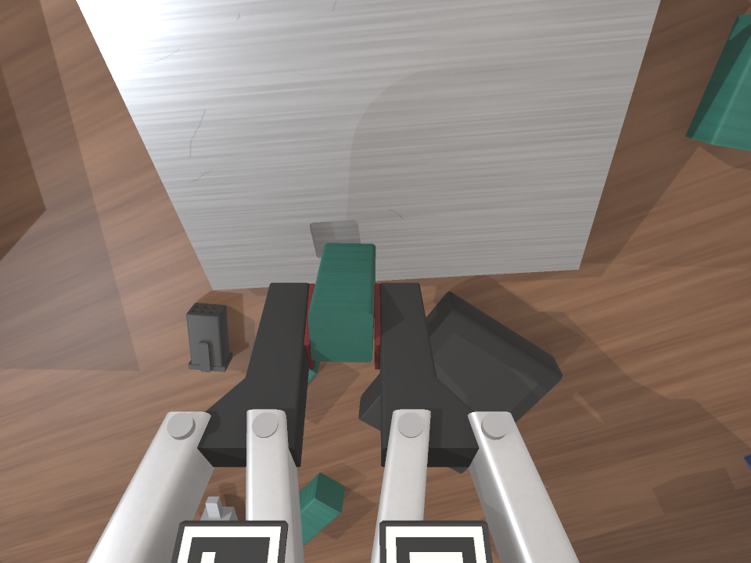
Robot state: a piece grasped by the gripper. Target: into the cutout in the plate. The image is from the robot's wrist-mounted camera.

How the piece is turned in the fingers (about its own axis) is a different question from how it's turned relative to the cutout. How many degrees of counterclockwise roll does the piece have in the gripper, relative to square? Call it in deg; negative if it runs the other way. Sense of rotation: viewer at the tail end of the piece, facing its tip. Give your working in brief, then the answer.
Across its tip, its midline runs from [325, 265] to [375, 266]
Square in the fingers, that would run from [325, 265] to [375, 266]
So it's rolled about 0°
=> 0
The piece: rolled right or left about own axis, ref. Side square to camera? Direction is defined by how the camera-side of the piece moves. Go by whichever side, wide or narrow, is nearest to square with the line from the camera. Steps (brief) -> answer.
Across its tip, its midline runs from [325, 265] to [375, 266]
Square to the camera, that would run from [325, 262] to [375, 268]
So it's rolled about 7° left
=> left
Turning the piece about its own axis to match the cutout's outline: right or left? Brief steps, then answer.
Across its tip, its midline runs from [325, 265] to [375, 266]
Matched to the cutout, that would run from [325, 267] to [375, 264]
So it's rolled about 5° right
=> left
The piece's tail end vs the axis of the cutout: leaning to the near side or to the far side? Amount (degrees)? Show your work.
Tip at [350, 265]
20 mm back along its center line: [344, 310]
If it were straight, that would be at [346, 326]
The difference has a component of 13.3 px to the near side
At about 2.85 px/mm, that's 13.3 / 2.85 = 4.7 mm
Its tail end leans asin(4.7 / 20) = 14° that way, so its tip points to the far side
=> near side, 14°
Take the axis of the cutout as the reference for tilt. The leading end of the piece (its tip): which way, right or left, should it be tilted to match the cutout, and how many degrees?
Left, 2°
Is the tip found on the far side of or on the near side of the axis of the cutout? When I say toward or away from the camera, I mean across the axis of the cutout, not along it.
near side
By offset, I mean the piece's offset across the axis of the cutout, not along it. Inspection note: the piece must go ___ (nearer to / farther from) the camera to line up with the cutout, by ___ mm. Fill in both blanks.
Farther from, 3.0 mm
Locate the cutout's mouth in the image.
[336, 240]
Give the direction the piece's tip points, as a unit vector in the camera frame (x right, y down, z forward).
[0.03, -0.54, 0.84]
